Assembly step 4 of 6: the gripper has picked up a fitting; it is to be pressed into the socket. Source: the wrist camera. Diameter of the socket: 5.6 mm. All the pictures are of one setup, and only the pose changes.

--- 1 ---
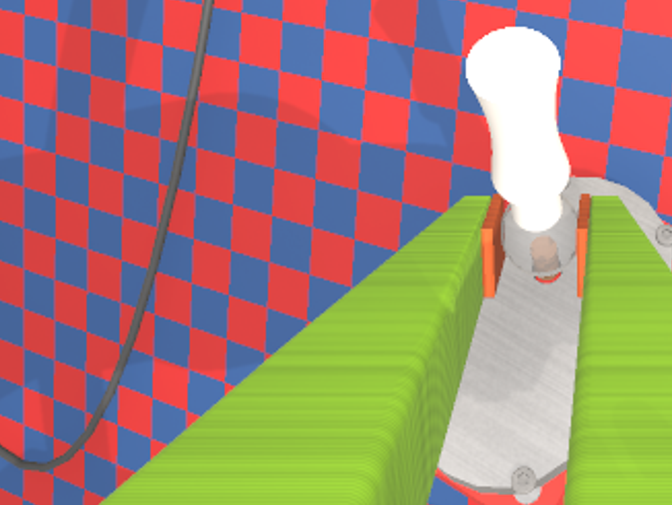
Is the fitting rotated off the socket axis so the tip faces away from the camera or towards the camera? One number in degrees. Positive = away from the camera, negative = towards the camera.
0

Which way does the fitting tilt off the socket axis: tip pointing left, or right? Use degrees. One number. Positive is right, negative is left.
0

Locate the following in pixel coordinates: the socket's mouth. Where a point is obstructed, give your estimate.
(547, 269)

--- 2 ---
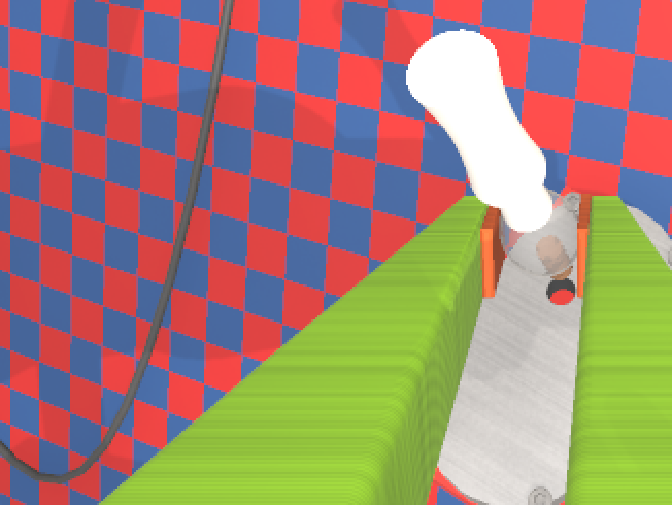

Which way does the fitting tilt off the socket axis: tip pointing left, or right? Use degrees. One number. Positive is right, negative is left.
9

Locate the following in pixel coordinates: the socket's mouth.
(561, 291)

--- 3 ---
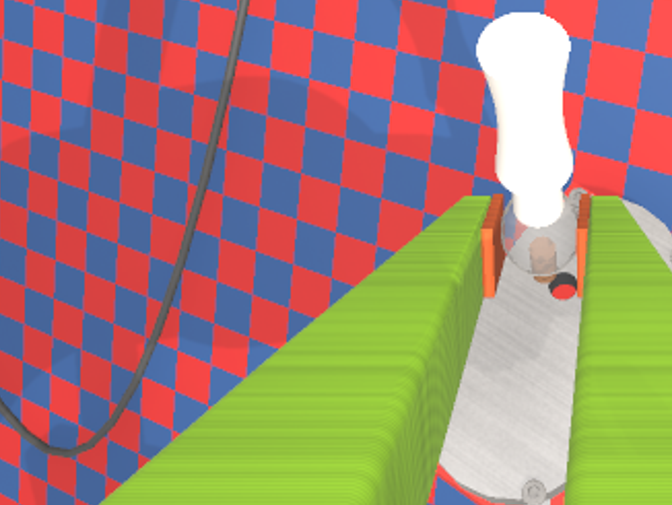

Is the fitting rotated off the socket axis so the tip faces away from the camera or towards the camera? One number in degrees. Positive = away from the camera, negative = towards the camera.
-3

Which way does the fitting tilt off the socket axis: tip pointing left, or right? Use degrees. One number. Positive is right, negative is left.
-2

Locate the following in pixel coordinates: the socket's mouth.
(563, 285)

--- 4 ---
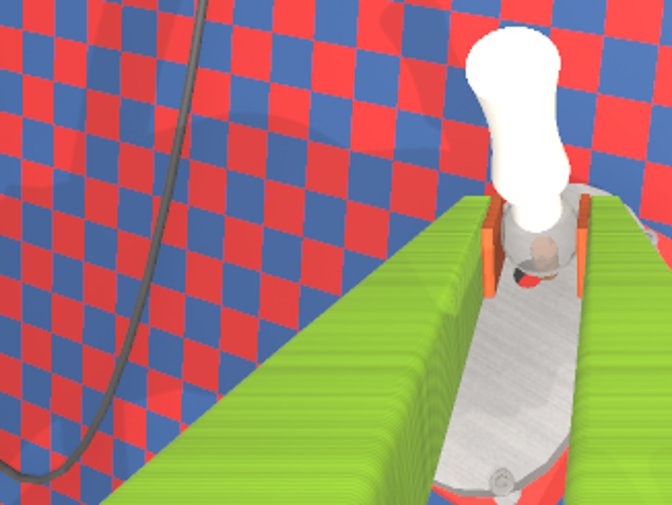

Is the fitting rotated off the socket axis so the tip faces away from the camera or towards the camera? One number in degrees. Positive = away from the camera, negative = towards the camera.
1

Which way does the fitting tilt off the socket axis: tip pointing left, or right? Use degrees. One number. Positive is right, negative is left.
-1

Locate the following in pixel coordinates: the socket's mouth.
(528, 273)

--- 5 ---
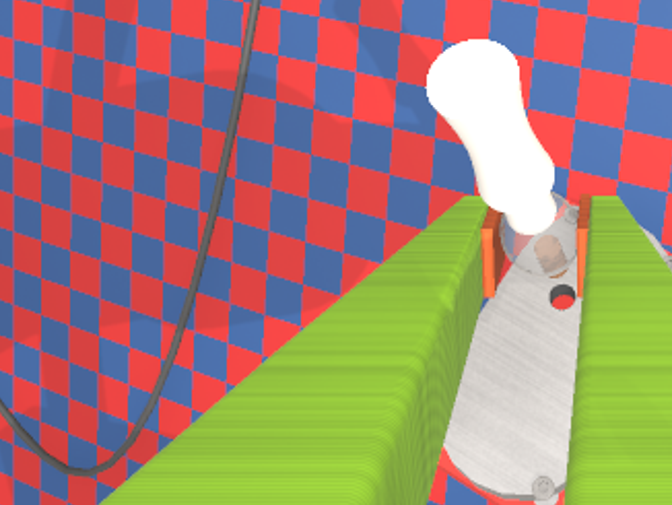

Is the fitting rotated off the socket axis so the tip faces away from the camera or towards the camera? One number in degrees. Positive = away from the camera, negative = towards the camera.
1

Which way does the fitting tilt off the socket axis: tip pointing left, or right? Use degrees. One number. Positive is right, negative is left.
6

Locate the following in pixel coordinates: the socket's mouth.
(562, 296)

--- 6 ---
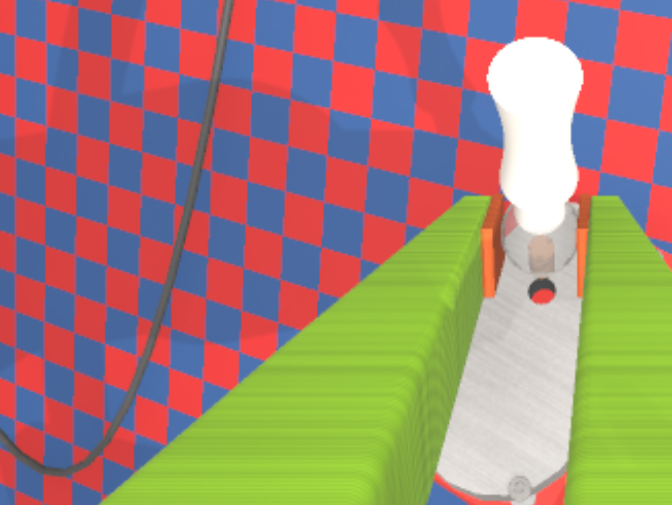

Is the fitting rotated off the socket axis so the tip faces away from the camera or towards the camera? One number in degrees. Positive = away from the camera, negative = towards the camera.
2

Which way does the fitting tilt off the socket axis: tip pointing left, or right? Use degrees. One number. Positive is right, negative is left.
-3

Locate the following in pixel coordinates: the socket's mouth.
(542, 290)
